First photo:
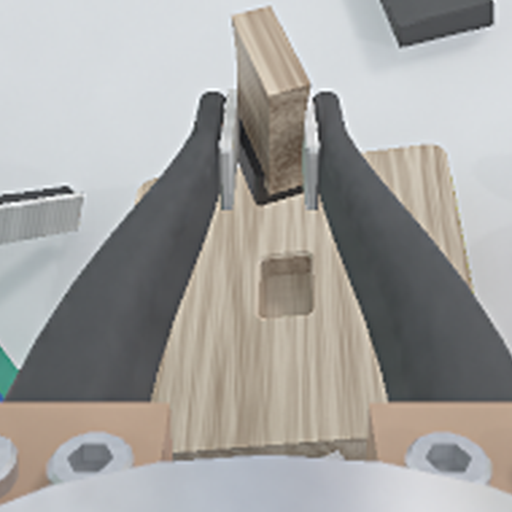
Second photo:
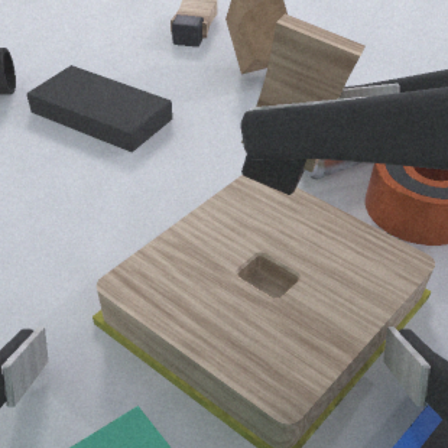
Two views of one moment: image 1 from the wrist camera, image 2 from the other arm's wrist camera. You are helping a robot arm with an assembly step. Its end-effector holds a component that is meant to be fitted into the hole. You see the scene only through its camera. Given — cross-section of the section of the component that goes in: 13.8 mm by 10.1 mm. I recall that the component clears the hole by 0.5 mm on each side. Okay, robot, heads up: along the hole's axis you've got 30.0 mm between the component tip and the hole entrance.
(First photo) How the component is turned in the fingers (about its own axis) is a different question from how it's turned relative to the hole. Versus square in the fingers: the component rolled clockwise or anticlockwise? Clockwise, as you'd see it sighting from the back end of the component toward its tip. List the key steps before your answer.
Across its tip, its midline runs from (245, 179) to (293, 165)
Square in the fingers, that would run from (244, 172) to (295, 172)
So it's rolled about 20° anticlockwise
Answer: Anticlockwise

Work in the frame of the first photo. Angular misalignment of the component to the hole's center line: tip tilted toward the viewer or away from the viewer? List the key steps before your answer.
If it were straight, the component would be seen about 44° from end-on
It's seen about 35° from end-on
Its back end leans 44 - 35 = 9° toward the viewer, so its tip points away from the viewer
Answer: Away

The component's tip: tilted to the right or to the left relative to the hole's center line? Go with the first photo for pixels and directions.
Left

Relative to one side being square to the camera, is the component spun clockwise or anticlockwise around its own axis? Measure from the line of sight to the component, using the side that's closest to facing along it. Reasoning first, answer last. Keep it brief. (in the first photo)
Across its tip, its midline runs from (245, 179) to (293, 165)
Square to the camera, that would run from (244, 172) to (295, 172)
So it's rolled about 20° anticlockwise
Answer: Anticlockwise

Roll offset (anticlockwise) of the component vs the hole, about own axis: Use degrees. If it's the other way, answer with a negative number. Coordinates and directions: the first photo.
+20

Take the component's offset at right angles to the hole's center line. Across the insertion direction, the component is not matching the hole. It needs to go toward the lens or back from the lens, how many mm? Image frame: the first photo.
Toward the lens, 3.5 mm.

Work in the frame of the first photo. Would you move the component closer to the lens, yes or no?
Yes
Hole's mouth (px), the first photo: (284, 284)
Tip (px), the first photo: (269, 172)
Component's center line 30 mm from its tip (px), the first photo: (269, 66)
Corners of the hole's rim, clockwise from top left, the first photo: (259, 258), (310, 252), (311, 312), (257, 317)
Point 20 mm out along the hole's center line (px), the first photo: (265, 224)
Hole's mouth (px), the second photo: (268, 274)
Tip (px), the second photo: (271, 176)
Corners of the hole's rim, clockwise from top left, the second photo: (235, 273), (259, 252), (301, 276), (277, 298)
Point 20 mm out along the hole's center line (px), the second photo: (274, 220)
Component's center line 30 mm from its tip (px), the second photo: (314, 55)
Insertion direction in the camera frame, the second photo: [-0.01, 0.61, 0.79]
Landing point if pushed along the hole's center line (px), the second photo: (262, 262)
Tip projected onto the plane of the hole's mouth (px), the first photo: (297, 266)

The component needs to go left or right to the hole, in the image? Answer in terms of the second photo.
Right
